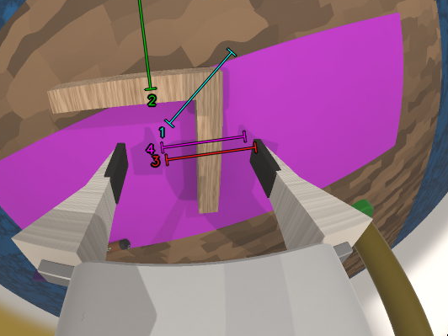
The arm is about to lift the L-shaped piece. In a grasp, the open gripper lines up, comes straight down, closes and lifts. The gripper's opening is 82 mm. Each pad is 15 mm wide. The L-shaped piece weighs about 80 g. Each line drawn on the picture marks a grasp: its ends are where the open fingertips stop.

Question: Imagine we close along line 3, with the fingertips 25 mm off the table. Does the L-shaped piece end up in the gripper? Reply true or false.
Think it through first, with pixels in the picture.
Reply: Open fingertips: [166, 159] and [255, 147]
Way in: clear.
Between the pads: nothing. They close 3 mm short of it.
Answer: false
